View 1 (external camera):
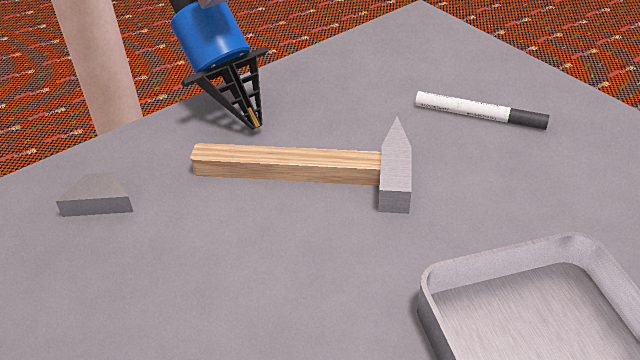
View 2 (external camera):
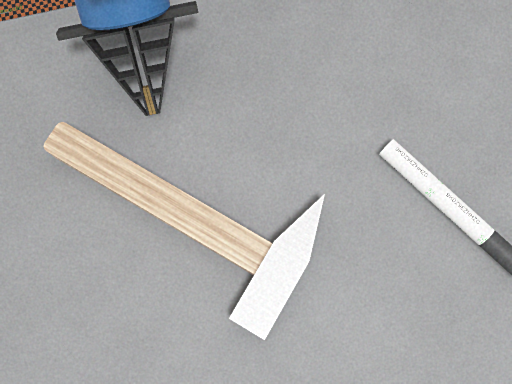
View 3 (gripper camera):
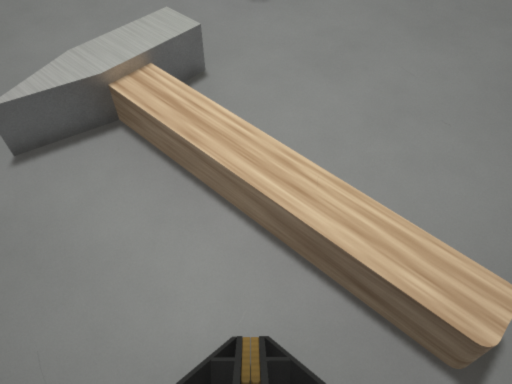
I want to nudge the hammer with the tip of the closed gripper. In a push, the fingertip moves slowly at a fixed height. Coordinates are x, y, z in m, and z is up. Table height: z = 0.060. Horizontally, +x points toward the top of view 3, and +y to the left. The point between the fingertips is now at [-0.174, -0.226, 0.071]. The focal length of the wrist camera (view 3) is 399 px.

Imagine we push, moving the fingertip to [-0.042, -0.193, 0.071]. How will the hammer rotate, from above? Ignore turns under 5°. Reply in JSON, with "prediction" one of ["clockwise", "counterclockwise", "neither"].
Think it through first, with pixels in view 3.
The push goes from [250, 345] to [189, 86].
In view 3, it goes mostly up.
The center of mass is at [134, 80]. Projected to the push's height, it's at [135, 84].
The push's line passes right of the center of mass.
Pushing up, right of the center of mass, turns it counterclockwise.
Answer: {"prediction": "counterclockwise"}

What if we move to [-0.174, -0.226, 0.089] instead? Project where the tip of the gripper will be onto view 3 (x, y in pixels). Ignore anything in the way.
[250, 323]

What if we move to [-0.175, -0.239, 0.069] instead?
[293, 353]
